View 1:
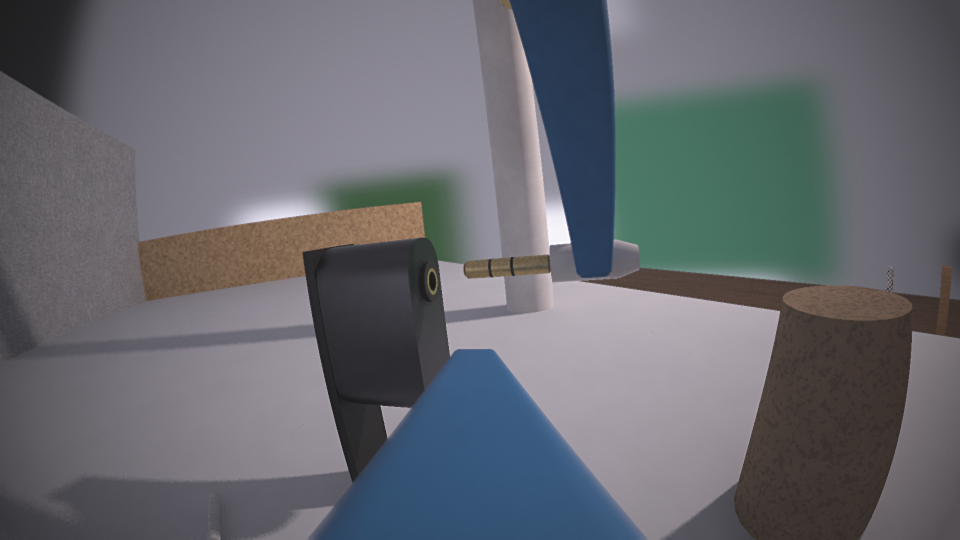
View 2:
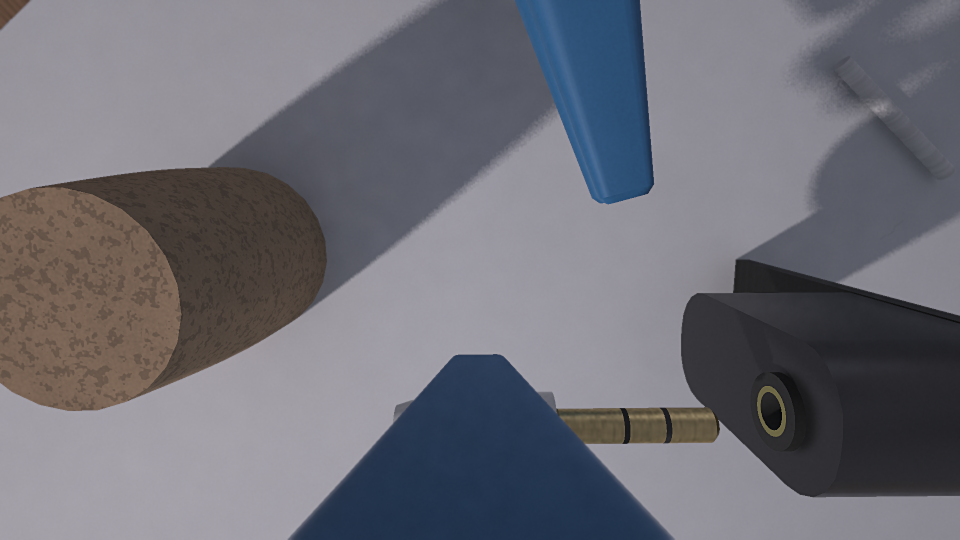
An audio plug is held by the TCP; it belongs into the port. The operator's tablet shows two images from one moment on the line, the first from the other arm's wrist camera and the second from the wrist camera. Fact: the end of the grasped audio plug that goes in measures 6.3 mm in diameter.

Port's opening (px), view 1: [432, 281]
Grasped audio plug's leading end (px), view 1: [465, 269]
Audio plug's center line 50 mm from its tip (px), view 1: [611, 259]
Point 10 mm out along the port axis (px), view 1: [459, 279]
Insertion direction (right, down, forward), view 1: [-0.96, 0.07, 0.27]
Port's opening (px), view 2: [771, 410]
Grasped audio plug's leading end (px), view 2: [714, 424]
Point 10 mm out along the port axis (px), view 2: [719, 411]
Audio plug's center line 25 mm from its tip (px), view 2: [579, 426]
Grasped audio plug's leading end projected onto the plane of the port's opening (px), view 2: [780, 424]
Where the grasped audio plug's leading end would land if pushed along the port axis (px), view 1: [432, 272]

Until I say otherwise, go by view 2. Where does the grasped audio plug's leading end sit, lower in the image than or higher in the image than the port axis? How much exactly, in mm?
Lower, 2 mm

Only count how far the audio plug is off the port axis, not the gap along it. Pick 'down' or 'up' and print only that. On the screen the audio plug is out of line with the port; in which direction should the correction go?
up

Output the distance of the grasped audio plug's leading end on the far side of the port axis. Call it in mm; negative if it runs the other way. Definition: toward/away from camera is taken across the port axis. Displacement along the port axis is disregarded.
-2
